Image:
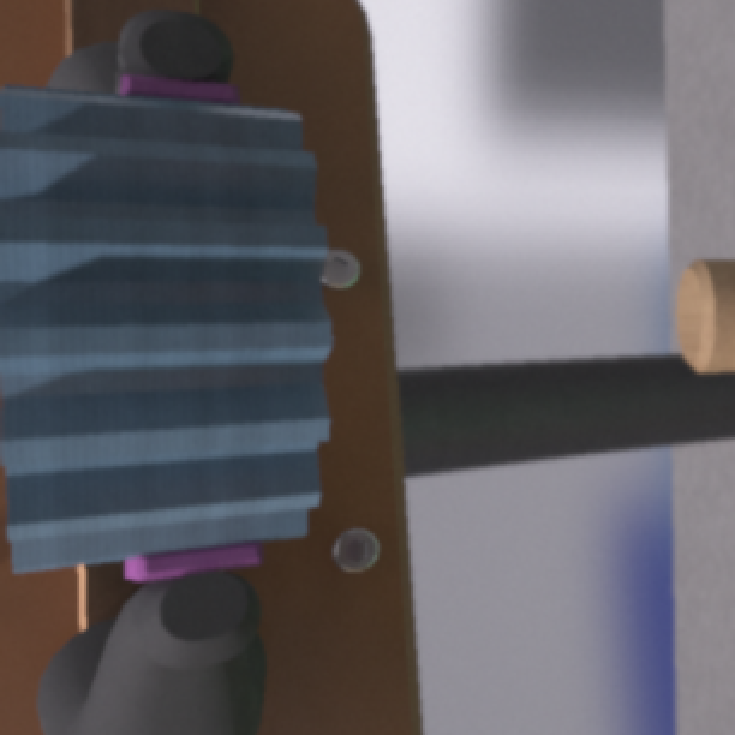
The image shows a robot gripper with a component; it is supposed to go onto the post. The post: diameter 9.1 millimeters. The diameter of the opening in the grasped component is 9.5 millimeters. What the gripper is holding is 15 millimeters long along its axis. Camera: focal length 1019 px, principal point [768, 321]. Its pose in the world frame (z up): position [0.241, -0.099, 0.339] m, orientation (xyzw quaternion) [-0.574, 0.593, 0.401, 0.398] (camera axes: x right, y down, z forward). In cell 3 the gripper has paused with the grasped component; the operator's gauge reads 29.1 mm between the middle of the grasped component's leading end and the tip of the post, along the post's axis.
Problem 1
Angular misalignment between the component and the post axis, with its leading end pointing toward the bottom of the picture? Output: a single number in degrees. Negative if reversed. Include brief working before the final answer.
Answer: Leading end at [287, 324]
10 mm back along its center line: [118, 327]
If it were straight, that would be at [122, 327]
The difference has a component of 0.0 px toward the top of the picture
At about 15.28 px/mm, that's 0.0 / 15.28 = 0.0 mm
Its tail end leans asin(0.0 / 10) = 0° that way
So: 0
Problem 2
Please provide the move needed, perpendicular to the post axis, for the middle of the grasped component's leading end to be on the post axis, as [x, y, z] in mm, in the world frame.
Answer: [0.1, -0.1, 0.0]
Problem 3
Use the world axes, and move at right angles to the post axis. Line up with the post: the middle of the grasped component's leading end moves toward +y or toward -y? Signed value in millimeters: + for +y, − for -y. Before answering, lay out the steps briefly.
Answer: Move toward the bottom of the picture ≈ -0.1 mm, along [-1.00, 0.02, 0.00]
Move further from the camera ≈ -0.1 mm, along [0.02, 1.00, -0.02]
y: -0.1 × 0.02 + -0.1 × 1.0 = -0.1 mm
So: -0.1
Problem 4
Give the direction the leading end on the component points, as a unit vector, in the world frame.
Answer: [0.01, 0.22, -0.97]
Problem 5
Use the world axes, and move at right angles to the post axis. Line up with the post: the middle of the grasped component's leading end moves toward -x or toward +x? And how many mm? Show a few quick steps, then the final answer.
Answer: Move toward the bottom of the picture ≈ -0.1 mm, along [-1.00, 0.02, 0.00]
Move further from the camera ≈ -0.1 mm, along [0.02, 1.00, -0.02]
x: -0.1 × -1.0 + -0.1 × 0.02 = 0.1 mm
So: 0.1 mm +x
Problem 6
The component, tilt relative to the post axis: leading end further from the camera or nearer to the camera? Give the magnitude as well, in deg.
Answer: 14 deg further
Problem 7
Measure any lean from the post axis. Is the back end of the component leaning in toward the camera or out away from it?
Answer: toward
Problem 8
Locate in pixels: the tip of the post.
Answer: [689, 315]
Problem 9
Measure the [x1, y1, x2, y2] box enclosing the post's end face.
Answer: [676, 268, 702, 362]
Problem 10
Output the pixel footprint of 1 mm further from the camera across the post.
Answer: 3.4
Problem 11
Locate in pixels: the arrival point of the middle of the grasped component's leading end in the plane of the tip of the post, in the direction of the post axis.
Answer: [688, 316]
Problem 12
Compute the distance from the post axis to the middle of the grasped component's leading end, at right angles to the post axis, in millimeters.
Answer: 0.1
